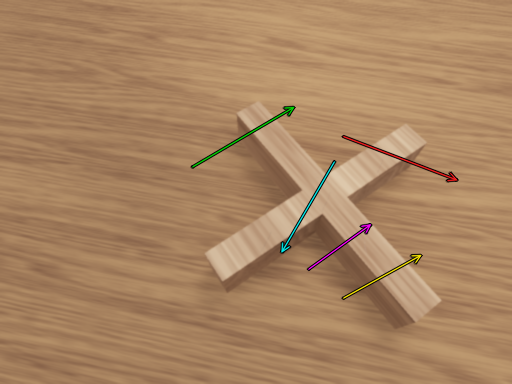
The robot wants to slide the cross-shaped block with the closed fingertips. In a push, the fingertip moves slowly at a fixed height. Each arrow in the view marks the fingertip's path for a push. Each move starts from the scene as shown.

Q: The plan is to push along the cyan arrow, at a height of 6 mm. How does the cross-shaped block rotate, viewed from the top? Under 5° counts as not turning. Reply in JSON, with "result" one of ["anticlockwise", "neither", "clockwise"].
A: {"result": "anticlockwise"}

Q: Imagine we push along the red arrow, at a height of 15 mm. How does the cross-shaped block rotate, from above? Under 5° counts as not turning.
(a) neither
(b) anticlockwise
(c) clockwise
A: c

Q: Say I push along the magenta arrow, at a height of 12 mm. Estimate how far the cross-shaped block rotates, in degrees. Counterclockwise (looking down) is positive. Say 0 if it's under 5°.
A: 26

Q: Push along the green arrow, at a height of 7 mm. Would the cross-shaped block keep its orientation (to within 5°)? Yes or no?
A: No
